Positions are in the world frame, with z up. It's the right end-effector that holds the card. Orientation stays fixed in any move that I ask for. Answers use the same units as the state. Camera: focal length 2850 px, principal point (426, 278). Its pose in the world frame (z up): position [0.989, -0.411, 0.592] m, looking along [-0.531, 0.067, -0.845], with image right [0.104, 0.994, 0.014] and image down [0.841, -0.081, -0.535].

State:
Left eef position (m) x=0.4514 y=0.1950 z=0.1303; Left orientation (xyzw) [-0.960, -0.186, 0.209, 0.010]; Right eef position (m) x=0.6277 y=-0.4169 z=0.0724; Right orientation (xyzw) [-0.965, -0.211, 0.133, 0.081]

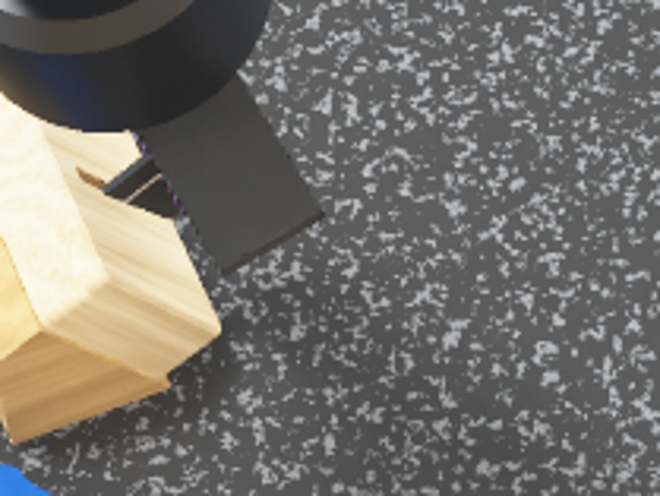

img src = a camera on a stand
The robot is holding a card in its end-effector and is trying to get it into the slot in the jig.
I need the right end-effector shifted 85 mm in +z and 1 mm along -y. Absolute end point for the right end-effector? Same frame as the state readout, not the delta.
x=0.6277 y=-0.4179 z=0.1574
